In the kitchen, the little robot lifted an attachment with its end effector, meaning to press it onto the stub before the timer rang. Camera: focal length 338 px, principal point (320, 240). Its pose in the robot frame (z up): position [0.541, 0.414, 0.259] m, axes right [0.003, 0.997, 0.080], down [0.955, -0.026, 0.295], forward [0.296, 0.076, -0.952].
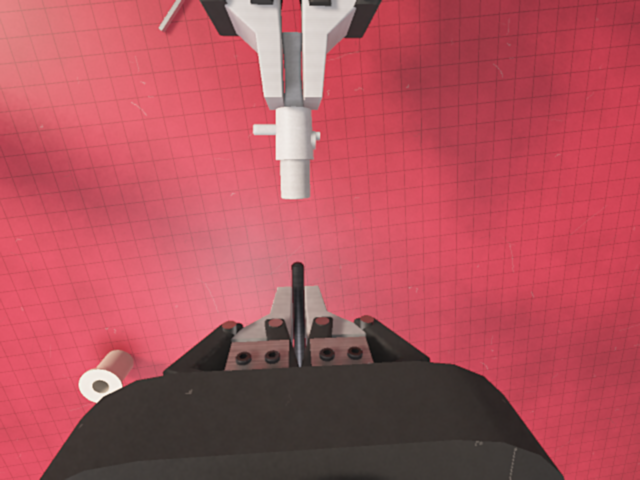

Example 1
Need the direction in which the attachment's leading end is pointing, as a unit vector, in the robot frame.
[0.99, 0.00, 0.10]
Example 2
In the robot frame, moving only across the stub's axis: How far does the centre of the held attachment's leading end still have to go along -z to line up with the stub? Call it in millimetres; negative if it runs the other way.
5
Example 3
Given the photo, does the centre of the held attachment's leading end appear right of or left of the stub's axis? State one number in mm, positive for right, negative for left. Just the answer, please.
0
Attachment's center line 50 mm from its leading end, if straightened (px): (292, 59)
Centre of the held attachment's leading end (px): (296, 197)
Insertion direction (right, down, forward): [0.01, 0.98, 0.20]
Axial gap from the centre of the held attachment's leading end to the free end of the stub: 28 mm
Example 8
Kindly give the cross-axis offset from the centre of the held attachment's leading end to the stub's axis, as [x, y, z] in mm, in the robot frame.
[0.6, 0.0, -5.4]
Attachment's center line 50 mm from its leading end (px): (292, 59)
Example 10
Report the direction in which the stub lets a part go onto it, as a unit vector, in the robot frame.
[0.99, 0.00, 0.10]
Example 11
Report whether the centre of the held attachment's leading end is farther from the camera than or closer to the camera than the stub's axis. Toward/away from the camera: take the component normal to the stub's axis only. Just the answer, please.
Closer
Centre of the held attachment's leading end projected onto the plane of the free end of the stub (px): (297, 266)
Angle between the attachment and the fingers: 0 degrees
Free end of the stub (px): (297, 262)
